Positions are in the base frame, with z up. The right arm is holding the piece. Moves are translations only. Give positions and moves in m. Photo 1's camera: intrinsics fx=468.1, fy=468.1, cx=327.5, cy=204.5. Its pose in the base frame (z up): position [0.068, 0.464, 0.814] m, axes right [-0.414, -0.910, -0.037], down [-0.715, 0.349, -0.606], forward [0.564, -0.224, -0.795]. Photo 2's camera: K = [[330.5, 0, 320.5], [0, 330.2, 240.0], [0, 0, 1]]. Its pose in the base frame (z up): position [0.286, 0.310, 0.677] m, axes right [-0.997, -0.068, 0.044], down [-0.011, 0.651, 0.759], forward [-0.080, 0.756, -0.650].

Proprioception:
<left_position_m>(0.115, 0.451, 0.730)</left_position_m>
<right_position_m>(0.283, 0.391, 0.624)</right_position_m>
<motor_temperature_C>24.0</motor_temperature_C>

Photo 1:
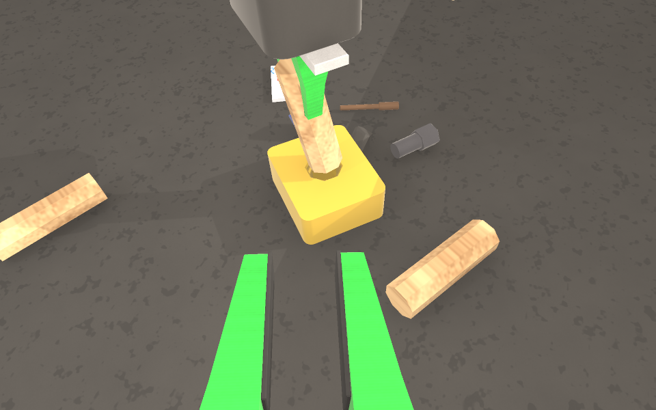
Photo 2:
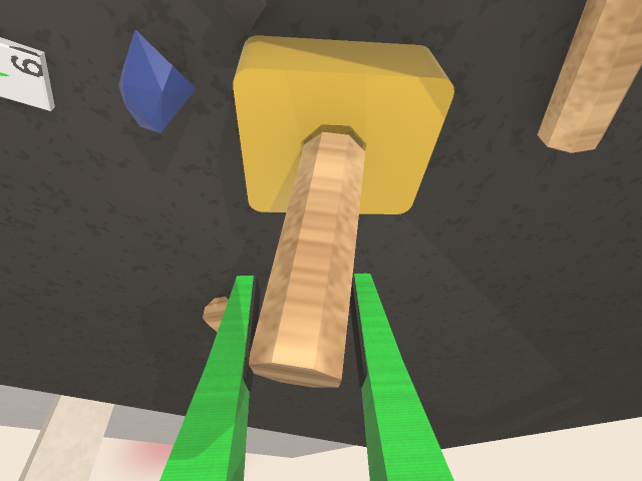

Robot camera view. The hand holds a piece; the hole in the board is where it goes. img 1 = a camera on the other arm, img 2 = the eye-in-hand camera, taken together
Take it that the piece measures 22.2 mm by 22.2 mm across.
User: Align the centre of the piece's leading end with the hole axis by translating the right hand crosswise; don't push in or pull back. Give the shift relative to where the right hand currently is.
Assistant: (0.000, 0.001, 0.000)
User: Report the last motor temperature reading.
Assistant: 24.0 C
